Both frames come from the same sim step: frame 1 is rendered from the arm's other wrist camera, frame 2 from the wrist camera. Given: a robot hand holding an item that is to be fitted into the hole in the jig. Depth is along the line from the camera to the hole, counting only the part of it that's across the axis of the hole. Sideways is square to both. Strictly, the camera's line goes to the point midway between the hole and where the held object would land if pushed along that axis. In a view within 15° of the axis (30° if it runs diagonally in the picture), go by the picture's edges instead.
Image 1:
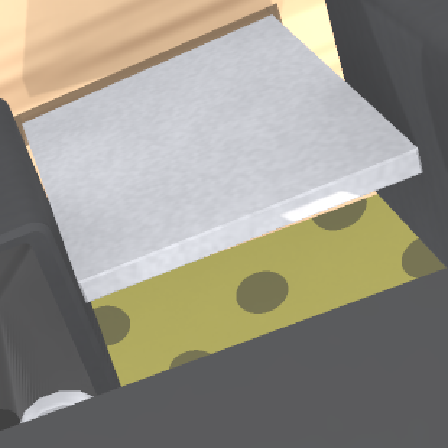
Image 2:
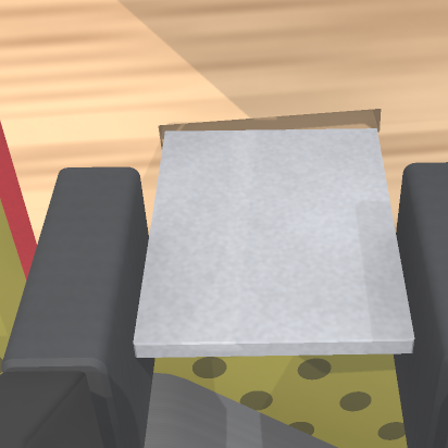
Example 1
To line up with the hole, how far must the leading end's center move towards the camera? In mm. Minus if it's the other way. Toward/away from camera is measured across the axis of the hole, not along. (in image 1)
-0.3
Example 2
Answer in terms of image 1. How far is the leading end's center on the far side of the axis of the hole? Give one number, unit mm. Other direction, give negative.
-0.3
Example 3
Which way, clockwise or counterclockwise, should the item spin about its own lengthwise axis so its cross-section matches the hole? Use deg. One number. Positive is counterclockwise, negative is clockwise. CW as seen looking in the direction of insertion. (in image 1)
1.4
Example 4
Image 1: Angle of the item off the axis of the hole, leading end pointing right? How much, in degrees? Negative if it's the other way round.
-4.2
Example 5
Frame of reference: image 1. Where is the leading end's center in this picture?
[146, 79]
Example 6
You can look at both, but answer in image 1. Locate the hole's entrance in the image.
[145, 78]
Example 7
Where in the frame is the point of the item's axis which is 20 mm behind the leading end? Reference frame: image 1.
[192, 148]
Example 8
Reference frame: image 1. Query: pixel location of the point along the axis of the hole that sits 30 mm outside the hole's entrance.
[195, 199]
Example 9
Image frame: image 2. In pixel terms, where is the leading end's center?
[271, 136]
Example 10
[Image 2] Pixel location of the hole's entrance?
[270, 129]
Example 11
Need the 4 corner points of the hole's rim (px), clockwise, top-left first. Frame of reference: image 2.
[158, 125], [381, 108], [379, 132], [161, 149]
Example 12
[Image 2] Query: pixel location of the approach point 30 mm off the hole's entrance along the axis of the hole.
[292, 284]
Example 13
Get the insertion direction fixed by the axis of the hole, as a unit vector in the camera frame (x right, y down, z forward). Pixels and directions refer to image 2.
[-0.09, -0.63, 0.77]
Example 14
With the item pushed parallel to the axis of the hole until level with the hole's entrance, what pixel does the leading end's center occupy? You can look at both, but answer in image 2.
[270, 131]
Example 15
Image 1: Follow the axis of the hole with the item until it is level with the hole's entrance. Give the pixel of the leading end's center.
[144, 75]
